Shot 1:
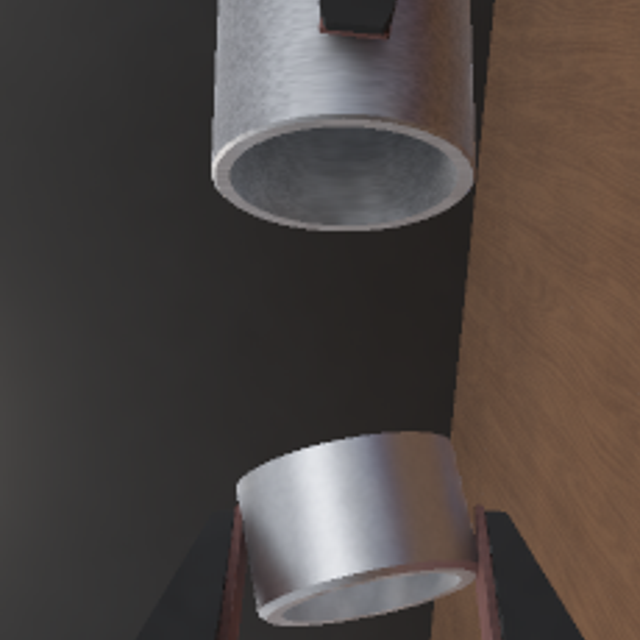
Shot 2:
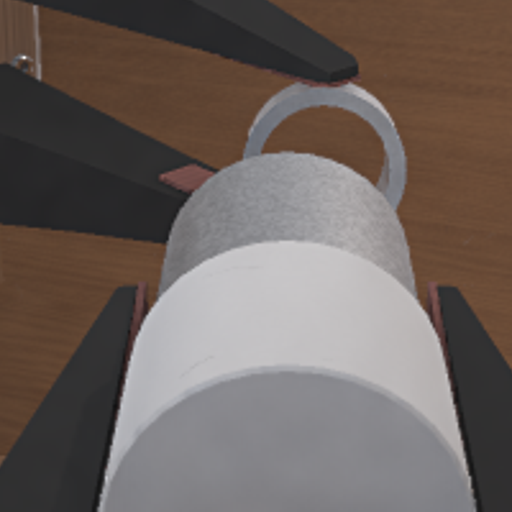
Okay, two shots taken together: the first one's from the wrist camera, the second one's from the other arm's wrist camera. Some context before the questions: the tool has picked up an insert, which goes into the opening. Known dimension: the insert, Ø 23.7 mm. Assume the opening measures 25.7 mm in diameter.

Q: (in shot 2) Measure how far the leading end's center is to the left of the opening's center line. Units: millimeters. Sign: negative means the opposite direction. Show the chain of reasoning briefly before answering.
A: Leading end at (324, 170), opening at (287, 265)
Gap along the axis ≈ 31.9 mm
Pushed straight in, it lands at (330, 266)
Its miss has a component of 43.1 px to the right
Scale that way ≈ 8.17 px/mm
Offset = 43.1 / 8.17 = 5.3 mm
So: -5.3

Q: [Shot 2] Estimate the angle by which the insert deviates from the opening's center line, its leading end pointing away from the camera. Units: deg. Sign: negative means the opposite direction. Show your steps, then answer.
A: Leading end at (324, 170)
10 mm back along its center line: (323, 158)
If it were straight, that would be at (322, 145)
The difference has a component of 12.4 px further from the camera
At about 6.23 px/mm, that's 12.4 / 6.23 = 2.0 mm
Its back end leans asin(2.0 / 10) = 12° that way, so its leading end points nearer to the camera
So: -12

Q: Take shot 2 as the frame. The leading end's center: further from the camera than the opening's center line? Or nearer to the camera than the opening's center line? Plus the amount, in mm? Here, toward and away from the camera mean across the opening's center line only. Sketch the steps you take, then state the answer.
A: Shot 2: leading end at (324, 170), opening at (287, 265)
Shot 1: leading end at (345, 468), opening at (343, 179)
Let g be the gap along the axis, d the offset away from shot 2's camera, and s the offset to the right in shot 2
s ≈ 5.3 mm
In shot 2 it looks 13.5 mm out along the axis: 0.43 g - 0.9 d + 0.03 s = 13.5
In shot 1 it looks 31.0 mm out along the axis: 0.9 g + 0.01 d + 0.43 s = 31.0
Solving: g = 31.9 mm, d = 0.4 mm
So: further, 0.4 mm
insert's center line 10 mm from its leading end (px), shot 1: (363, 560)
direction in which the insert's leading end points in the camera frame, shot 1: [-0.20, -0.90, 0.39]
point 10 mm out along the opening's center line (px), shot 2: (287, 231)
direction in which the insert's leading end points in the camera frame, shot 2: [-0.01, 0.07, -1.00]
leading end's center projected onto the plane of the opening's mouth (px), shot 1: (345, 199)

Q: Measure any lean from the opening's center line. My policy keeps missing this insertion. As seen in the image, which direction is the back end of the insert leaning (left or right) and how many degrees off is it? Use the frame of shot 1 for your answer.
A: Right, 12 degrees

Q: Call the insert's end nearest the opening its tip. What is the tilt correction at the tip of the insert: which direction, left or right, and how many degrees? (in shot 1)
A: Right, 12°
